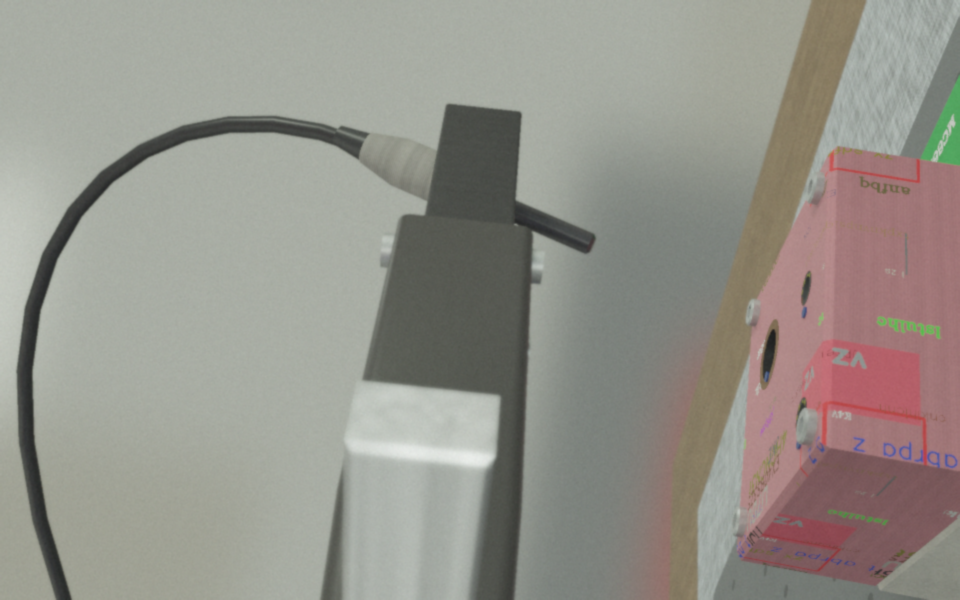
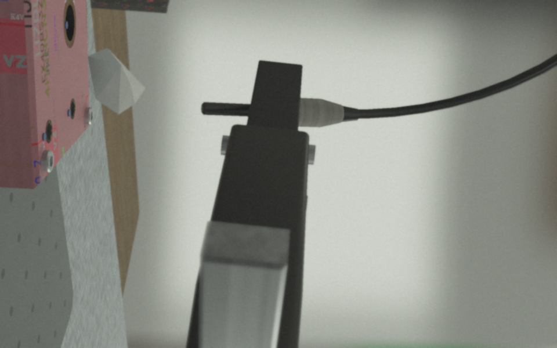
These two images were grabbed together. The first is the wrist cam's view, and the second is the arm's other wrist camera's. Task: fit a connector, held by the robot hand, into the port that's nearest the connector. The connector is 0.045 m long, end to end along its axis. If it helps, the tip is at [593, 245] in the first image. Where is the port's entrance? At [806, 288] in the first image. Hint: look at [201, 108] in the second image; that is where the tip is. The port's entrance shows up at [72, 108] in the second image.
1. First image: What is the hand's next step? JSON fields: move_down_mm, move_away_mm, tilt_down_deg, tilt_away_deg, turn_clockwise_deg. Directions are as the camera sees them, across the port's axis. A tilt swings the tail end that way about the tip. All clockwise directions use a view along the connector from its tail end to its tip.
{"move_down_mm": 1.1, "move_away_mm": -3.0, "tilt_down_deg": 14, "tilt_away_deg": -7, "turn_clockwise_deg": 0}
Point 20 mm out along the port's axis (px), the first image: [690, 268]
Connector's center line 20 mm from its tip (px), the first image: [491, 201]
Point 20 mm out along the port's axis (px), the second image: [142, 113]
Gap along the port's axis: 37.2 mm
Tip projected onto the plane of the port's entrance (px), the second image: [74, 100]
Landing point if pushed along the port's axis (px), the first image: [803, 281]
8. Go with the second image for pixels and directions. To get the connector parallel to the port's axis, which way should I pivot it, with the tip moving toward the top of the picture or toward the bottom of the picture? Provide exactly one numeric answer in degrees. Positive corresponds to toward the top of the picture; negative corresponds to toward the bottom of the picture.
1
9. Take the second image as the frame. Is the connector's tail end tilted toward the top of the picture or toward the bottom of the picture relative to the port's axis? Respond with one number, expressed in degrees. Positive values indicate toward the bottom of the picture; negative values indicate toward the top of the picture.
-1
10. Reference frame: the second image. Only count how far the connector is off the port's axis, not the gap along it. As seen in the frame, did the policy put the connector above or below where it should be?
Above
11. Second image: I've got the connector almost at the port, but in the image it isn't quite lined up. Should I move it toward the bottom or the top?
bottom
